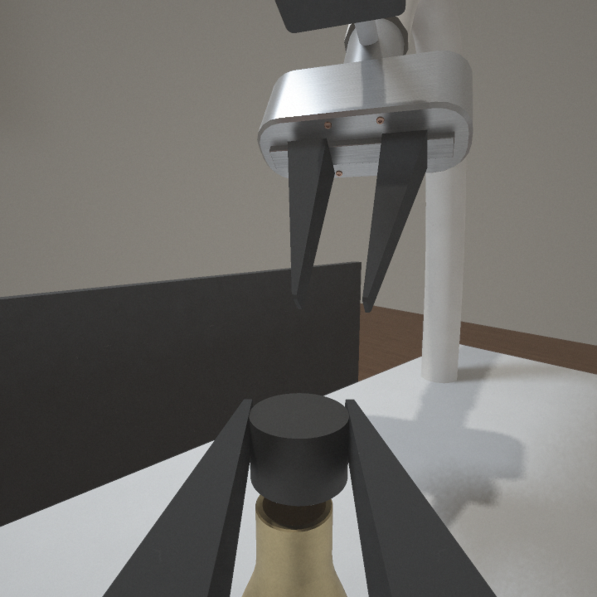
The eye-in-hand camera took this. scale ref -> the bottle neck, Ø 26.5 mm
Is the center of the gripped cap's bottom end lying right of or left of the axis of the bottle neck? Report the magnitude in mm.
Right, 2 mm
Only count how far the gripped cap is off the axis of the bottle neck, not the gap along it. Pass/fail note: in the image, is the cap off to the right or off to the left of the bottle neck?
Off to the right
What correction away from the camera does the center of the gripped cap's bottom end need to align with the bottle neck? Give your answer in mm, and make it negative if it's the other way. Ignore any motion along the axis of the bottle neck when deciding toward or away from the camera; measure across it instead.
-2
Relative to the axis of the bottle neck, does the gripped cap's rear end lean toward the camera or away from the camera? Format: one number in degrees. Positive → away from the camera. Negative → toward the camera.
0
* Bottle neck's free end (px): (294, 502)
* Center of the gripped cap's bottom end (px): (299, 474)
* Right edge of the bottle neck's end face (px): (331, 502)
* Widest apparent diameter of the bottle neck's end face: 74 px
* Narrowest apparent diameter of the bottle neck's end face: 49 px
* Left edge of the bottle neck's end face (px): (257, 502)
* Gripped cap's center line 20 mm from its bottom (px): (299, 419)
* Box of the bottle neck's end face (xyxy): [257, 480, 331, 529]
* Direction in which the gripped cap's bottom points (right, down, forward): [0.00, 0.98, 0.18]
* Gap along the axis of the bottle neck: 9 mm
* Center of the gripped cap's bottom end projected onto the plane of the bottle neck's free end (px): (299, 499)
